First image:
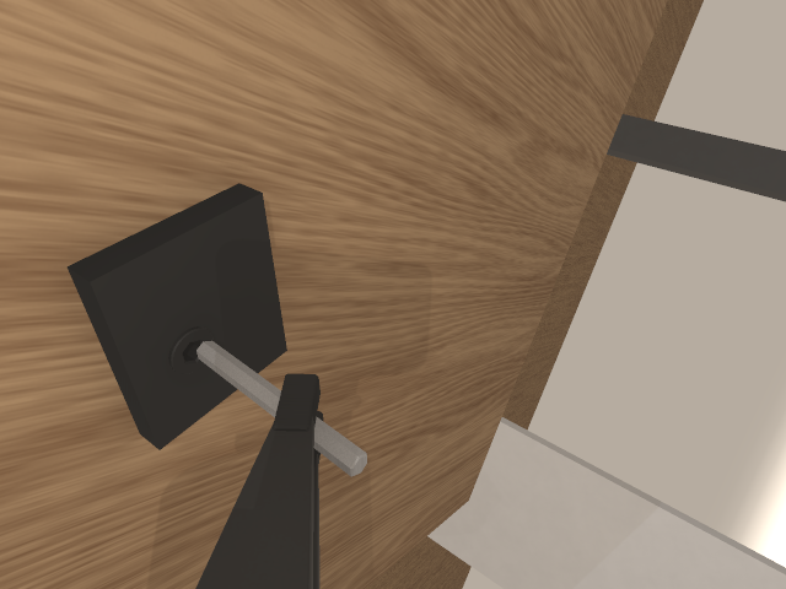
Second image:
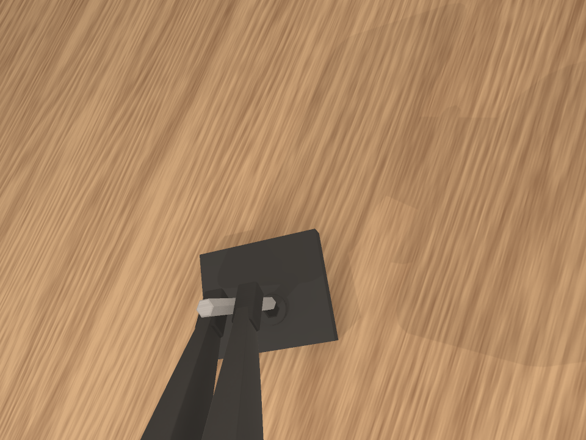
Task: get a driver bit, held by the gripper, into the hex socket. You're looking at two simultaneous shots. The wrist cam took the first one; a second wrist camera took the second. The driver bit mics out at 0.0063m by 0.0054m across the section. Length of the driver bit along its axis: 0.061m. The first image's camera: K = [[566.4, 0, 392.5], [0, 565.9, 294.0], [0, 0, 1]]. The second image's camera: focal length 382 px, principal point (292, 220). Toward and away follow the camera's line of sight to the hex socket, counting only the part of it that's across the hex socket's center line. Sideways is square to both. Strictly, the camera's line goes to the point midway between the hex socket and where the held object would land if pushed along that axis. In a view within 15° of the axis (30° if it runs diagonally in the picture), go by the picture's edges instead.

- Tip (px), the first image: (204, 349)
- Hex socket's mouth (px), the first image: (194, 352)
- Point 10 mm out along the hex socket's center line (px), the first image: (217, 367)
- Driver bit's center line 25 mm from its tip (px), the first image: (260, 390)
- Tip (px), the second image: (270, 303)
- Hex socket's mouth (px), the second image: (271, 309)
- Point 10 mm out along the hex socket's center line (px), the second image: (264, 308)
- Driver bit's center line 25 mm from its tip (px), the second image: (249, 305)
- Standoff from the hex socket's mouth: 1 mm
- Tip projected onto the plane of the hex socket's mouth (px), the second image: (271, 303)
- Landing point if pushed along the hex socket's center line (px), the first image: (201, 347)
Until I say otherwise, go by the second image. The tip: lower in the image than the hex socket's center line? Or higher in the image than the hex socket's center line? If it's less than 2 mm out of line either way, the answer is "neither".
Higher
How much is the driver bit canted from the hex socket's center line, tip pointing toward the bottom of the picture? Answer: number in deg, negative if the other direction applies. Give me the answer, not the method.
-4
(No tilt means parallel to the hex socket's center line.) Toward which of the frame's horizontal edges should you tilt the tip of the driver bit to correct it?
Toward the bottom edge
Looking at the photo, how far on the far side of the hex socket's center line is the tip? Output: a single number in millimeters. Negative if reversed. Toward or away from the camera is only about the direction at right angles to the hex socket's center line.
1
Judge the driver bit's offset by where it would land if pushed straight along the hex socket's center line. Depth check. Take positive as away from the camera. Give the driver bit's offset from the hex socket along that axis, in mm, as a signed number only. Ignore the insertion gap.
+1
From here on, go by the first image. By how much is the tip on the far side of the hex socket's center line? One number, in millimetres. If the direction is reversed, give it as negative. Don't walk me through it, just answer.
1
